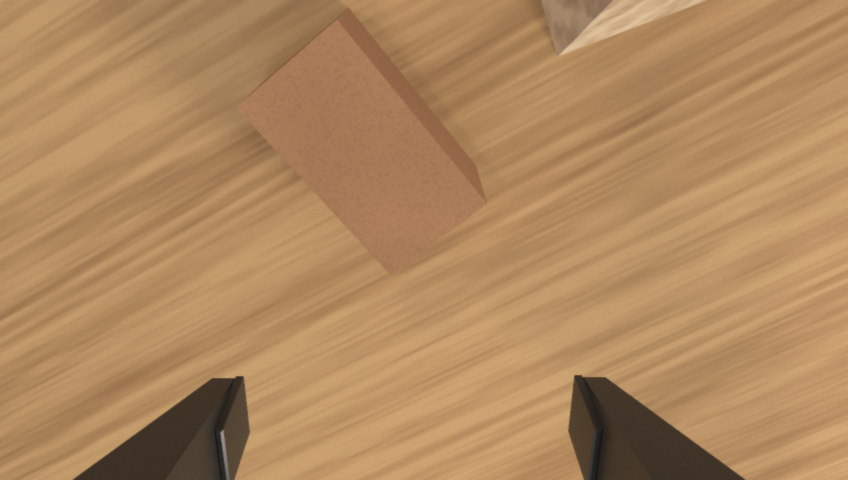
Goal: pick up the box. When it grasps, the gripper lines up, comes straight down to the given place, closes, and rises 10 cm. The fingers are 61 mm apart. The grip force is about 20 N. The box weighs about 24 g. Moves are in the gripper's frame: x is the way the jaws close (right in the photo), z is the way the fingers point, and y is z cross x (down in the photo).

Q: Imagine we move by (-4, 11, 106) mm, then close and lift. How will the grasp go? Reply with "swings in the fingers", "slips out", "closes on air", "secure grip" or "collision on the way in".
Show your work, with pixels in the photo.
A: Open fingertips: (306, 237) and (488, 237)
Their height above the table: 18 mm
Way in: clear.
The fingers overlap it by 21 mm from their tips.
They meet a corner or a slope.
That's too steep for friction to hold.
Answer: slips out

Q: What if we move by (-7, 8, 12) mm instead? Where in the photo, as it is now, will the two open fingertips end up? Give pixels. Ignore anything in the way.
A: (230, 397) and (521, 396)

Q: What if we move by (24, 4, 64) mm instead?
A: (385, 272) and (605, 272)

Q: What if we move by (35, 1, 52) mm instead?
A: (428, 284) and (663, 284)

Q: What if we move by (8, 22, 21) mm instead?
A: (311, 427) and (576, 426)
